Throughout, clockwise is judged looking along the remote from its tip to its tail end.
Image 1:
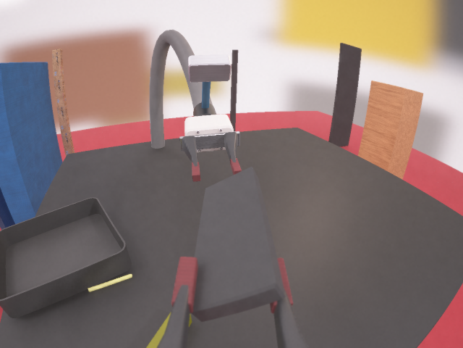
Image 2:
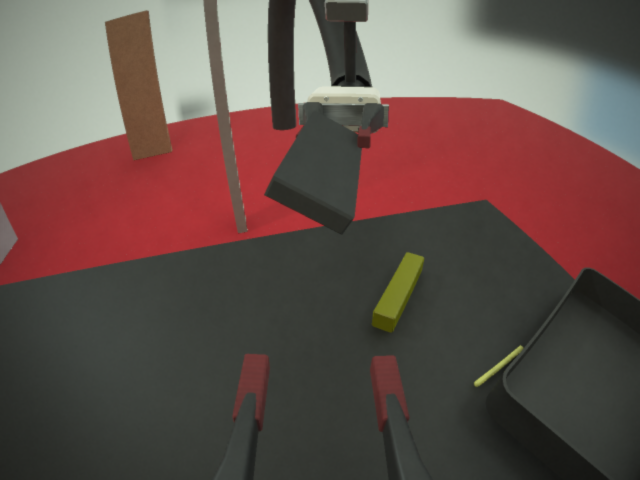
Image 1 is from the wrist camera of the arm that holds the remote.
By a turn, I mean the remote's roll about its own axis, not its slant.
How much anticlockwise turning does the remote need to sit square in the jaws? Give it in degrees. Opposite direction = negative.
29.3

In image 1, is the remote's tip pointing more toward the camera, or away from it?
Away

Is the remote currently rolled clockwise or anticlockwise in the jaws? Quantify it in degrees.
Clockwise, 29.3°
